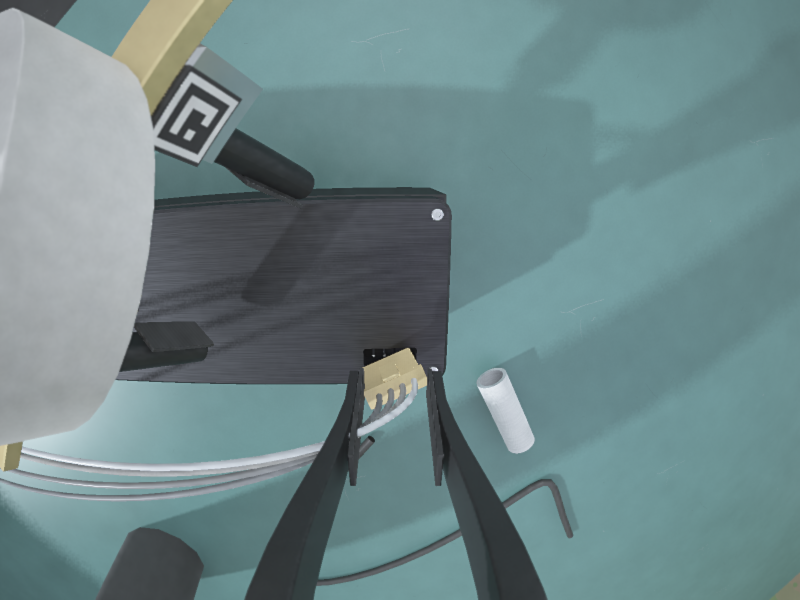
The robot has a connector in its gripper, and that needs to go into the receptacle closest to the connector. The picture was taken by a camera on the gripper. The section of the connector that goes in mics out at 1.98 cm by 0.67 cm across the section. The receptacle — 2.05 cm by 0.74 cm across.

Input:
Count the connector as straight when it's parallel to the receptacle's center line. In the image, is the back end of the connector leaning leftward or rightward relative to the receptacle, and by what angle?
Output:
Rightward, 5°
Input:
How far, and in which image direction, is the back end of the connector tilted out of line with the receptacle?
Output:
5° to the right
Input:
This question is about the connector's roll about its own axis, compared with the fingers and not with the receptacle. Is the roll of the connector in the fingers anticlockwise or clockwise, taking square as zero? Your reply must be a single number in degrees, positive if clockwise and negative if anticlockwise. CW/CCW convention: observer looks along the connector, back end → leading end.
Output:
-23
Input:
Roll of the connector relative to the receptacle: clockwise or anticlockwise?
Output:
anticlockwise
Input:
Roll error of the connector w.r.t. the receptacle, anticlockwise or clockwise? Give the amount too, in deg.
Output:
22 degrees anticlockwise
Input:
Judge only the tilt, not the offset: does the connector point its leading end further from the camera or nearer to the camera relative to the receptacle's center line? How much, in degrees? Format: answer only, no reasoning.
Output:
5 degrees further
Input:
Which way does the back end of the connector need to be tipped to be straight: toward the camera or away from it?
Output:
The back end needs to be tipped away from the camera.
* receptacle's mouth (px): (390, 357)
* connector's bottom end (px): (388, 365)
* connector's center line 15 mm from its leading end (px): (393, 380)
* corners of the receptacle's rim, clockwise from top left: (363, 348), (416, 347), (416, 364), (363, 366)
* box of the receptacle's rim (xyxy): [363, 347, 416, 366]
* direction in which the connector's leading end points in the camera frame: [-0.16, -0.22, 0.96]
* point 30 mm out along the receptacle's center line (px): (394, 396)
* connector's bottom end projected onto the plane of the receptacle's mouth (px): (387, 360)
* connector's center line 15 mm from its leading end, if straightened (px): (390, 384)
